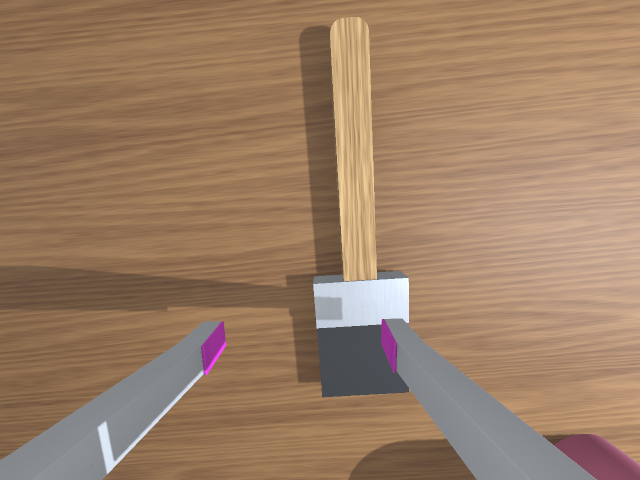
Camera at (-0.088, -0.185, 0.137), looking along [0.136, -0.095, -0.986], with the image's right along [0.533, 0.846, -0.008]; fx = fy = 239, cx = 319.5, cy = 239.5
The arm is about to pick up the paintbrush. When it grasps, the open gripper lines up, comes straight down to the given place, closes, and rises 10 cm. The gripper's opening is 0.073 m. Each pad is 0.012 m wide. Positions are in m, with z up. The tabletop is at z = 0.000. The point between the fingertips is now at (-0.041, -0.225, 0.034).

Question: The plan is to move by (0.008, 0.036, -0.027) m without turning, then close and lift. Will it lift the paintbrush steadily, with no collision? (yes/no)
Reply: yes

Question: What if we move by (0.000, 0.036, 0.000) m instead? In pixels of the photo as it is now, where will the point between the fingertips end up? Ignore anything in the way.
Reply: (368, 294)
